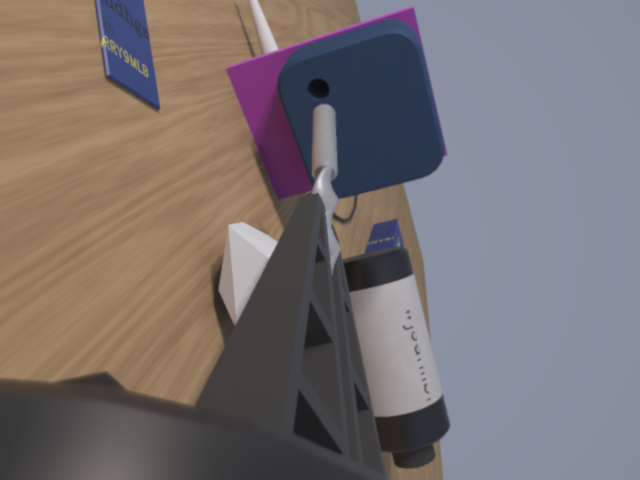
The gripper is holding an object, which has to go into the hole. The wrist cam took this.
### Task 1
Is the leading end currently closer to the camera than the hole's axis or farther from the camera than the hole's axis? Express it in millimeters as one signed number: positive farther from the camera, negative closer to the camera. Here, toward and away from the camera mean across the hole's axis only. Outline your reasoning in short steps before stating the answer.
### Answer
Leading end at (324, 113), hole at (318, 89)
Gap along the axis ≈ 27.2 mm
Pushed straight in, it lands at (330, 87)
Its miss has a component of 5.5 px closer to the camera
Scale that way ≈ 3.0 px/mm
Offset = 5.5 / 3.0 = 1.8 mm
So: -1.8
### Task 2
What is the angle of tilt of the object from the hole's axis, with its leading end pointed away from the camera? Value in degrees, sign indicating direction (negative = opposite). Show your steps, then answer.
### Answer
Leading end at (324, 113)
30 mm back along its center line: (324, 176)
If it were straight, that would be at (315, 152)
The difference has a component of 22.7 px farther from the camera
At about 3.75 px/mm, that's 22.7 / 3.75 = 6.1 mm
Its back end leans asin(6.1 / 30) = 12° that way, so its leading end points closer to the camera
So: -12
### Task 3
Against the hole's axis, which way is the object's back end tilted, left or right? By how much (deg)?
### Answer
Right, 8°
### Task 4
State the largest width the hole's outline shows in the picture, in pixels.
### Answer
22 px
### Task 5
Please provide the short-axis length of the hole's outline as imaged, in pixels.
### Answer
22 px
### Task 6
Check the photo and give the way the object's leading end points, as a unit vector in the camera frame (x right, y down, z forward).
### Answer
[0.00, -0.70, 0.72]
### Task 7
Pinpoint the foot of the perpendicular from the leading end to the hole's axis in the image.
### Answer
(310, 115)
